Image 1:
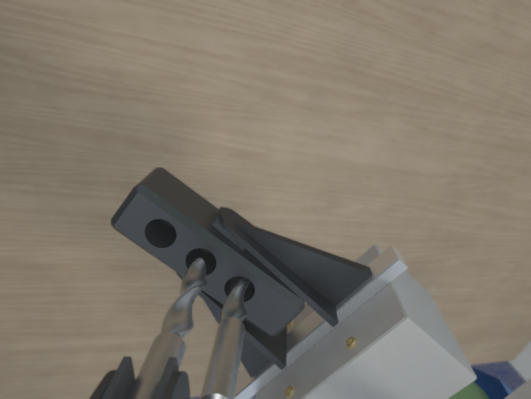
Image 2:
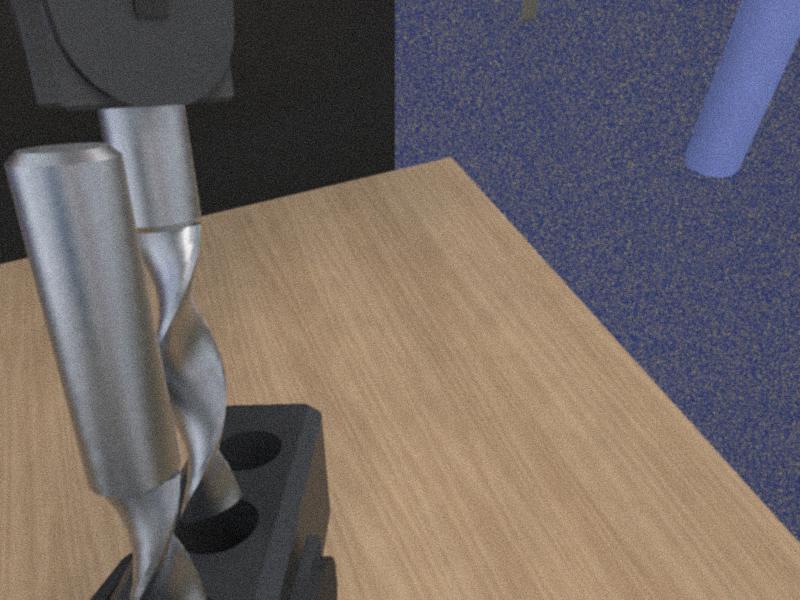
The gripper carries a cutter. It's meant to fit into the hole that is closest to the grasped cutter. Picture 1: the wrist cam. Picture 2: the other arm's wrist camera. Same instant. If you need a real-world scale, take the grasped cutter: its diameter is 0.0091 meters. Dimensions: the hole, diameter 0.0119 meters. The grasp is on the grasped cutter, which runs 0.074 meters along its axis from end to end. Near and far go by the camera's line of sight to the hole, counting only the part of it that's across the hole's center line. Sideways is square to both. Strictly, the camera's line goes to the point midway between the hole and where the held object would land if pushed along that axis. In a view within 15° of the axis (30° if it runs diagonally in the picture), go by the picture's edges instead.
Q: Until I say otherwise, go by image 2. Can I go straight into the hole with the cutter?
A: Yes. It's lined up and straight, so guide it straight in.
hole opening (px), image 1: [200, 262]
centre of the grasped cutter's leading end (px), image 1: [200, 268]
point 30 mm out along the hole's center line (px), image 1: [181, 310]
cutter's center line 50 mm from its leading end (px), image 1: [160, 368]
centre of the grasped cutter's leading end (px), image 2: [211, 506]
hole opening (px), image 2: [217, 524]
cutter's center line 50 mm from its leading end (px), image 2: [148, 146]
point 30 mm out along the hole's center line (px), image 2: [184, 336]
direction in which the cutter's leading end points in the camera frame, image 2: [0.03, 0.93, 0.36]
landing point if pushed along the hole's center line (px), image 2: [215, 528]
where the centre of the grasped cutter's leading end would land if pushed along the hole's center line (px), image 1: [202, 263]
